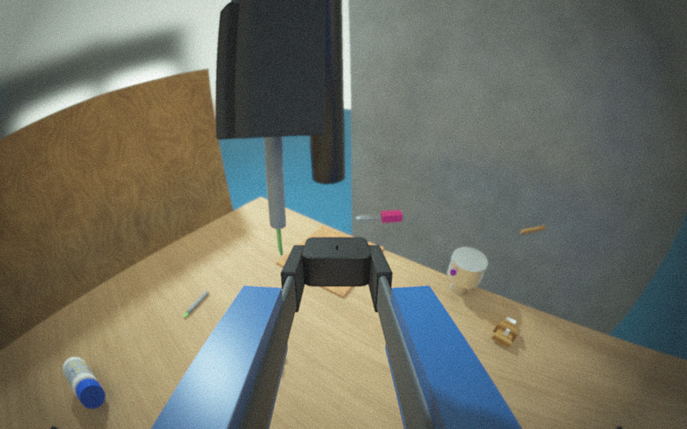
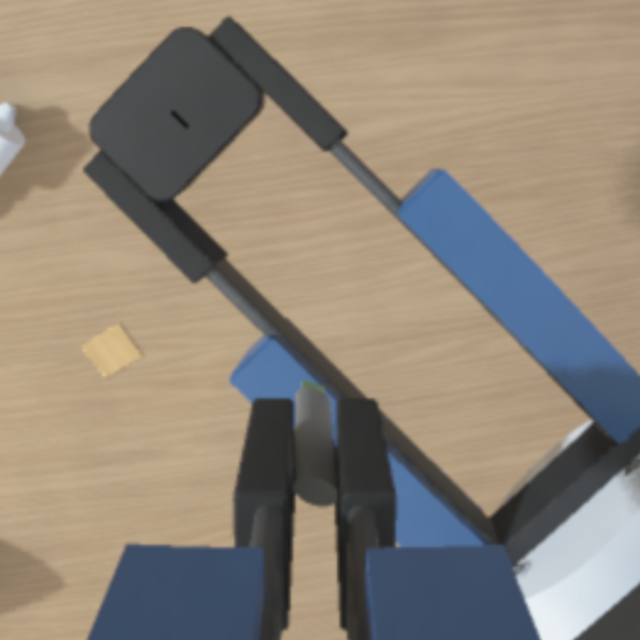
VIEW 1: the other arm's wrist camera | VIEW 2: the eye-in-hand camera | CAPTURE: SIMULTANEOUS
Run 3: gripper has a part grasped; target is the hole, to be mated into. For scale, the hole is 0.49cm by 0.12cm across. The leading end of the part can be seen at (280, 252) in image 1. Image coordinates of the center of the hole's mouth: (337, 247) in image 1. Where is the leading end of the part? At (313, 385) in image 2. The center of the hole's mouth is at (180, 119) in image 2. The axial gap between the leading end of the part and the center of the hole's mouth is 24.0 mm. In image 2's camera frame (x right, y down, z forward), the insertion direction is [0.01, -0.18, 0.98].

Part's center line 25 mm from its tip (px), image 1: (273, 158)
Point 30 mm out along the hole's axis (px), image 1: (337, 187)
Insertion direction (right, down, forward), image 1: [0.00, 0.96, 0.28]
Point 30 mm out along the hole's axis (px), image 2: (153, 123)
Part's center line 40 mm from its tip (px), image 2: (315, 473)
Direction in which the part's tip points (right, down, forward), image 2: [-0.01, -0.19, 0.98]
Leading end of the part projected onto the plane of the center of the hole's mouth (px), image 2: (313, 349)
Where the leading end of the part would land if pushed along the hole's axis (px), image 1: (287, 319)

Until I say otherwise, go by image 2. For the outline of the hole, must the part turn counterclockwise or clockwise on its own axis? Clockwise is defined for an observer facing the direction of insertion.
Clockwise

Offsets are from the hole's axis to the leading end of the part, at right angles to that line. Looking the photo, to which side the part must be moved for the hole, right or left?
Left

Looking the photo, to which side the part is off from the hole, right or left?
Right

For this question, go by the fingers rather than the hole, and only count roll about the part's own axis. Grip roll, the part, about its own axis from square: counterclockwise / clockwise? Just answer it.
Clockwise

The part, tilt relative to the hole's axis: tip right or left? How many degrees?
Left, 0.7 degrees

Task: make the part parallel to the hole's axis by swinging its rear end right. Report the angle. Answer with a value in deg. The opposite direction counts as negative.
-0.7

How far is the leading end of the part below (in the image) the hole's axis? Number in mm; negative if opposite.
49.0

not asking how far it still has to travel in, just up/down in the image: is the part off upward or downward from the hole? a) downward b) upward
a
